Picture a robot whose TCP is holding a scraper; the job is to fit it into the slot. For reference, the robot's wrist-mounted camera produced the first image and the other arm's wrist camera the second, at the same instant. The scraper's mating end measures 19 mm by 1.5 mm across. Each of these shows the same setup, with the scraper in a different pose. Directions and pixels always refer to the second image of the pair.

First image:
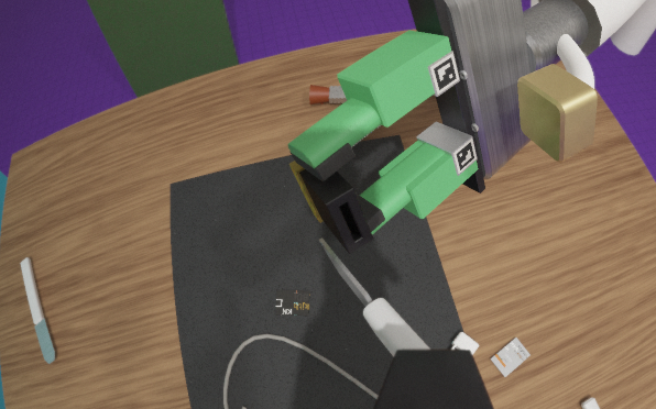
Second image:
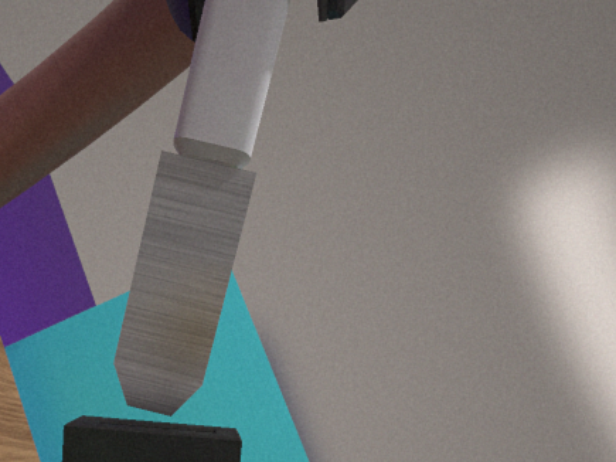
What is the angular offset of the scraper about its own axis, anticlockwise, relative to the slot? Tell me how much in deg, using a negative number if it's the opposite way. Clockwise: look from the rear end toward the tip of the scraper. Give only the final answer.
1
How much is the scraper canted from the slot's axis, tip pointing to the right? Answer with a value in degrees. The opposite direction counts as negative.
-9
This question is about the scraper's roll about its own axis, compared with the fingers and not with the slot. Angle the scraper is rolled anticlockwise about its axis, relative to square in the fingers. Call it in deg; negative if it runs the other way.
9
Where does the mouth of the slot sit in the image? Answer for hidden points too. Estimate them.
(155, 425)
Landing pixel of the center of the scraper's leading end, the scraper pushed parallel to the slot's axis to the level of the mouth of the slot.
(148, 415)

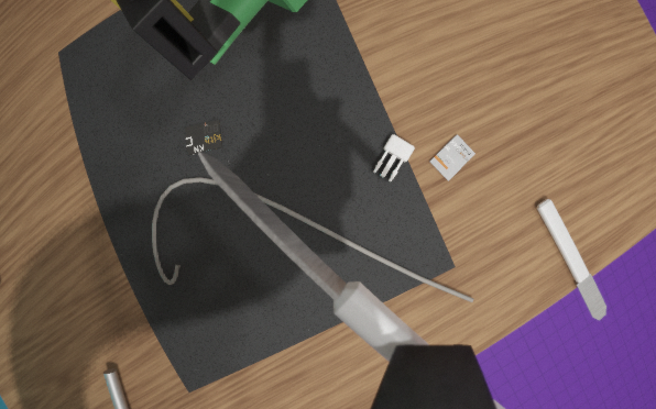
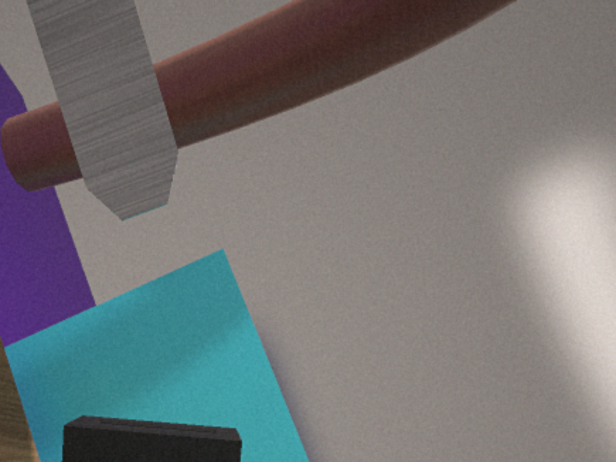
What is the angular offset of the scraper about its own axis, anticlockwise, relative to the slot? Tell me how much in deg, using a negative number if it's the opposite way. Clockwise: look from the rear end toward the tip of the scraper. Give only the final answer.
0
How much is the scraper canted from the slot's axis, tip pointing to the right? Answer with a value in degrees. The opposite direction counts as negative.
22
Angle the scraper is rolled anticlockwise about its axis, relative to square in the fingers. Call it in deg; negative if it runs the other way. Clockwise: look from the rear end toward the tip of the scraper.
32
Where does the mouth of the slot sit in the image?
(155, 425)
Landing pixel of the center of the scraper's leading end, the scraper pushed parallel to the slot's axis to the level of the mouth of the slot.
(131, 414)

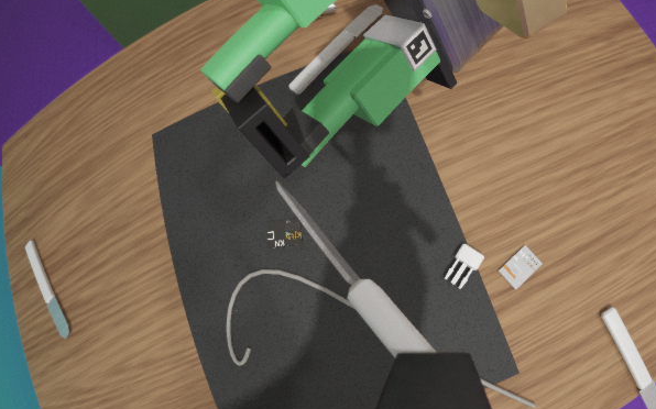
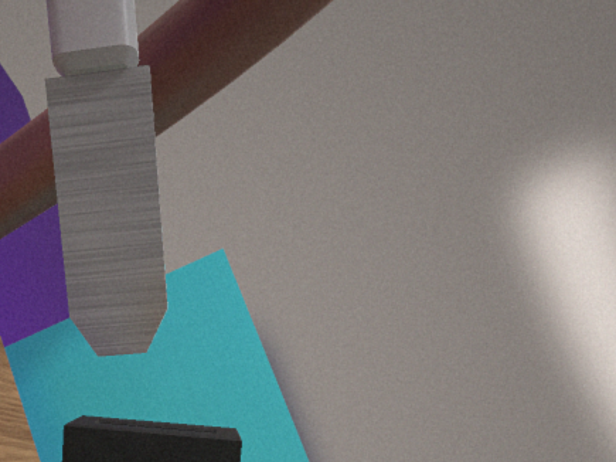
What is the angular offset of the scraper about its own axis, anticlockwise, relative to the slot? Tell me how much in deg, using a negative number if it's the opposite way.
0
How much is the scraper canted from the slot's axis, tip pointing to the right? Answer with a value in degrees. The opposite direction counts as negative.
9
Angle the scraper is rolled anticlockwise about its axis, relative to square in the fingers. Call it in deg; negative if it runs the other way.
21
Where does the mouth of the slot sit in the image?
(155, 425)
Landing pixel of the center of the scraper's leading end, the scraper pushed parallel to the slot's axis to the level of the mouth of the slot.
(118, 417)

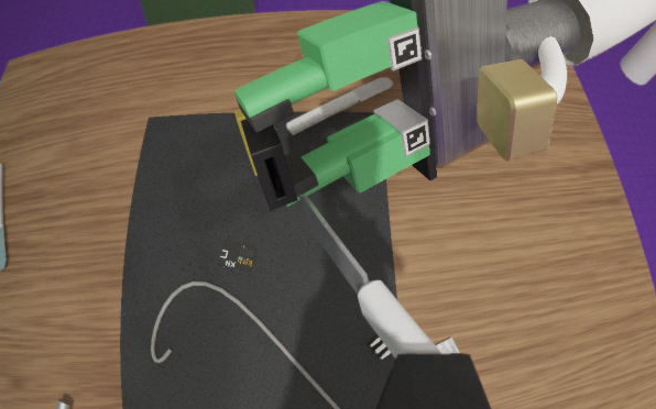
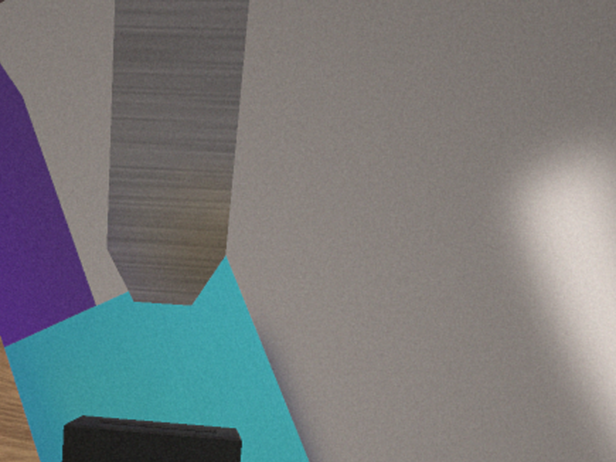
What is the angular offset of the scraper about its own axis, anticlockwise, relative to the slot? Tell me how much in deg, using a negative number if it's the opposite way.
0
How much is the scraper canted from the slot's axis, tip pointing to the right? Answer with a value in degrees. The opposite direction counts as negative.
1
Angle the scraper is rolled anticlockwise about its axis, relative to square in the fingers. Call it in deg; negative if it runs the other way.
0
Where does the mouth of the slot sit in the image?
(155, 425)
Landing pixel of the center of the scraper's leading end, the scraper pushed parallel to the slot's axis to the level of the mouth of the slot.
(153, 430)
